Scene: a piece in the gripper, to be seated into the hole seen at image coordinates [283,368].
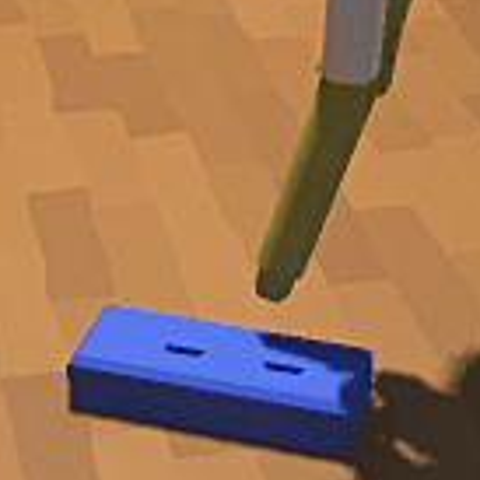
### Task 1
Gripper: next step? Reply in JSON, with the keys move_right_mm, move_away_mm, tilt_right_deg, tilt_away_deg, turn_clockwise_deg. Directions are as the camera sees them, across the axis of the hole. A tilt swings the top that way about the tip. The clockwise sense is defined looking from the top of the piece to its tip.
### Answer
{"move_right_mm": 2.7, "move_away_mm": -9.2, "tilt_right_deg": -17, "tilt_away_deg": -4, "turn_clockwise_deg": -1}
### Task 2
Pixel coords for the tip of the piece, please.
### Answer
[267, 298]
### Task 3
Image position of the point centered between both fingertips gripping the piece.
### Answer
[363, 54]
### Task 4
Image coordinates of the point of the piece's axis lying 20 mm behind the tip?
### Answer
[312, 180]
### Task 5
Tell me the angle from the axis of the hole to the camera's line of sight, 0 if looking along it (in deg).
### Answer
56 degrees
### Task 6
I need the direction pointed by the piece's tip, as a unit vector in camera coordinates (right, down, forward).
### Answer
[-0.29, 0.79, 0.54]
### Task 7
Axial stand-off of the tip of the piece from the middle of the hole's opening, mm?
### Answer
5.9 mm
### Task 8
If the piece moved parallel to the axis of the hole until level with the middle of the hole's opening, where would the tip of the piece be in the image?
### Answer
[265, 332]
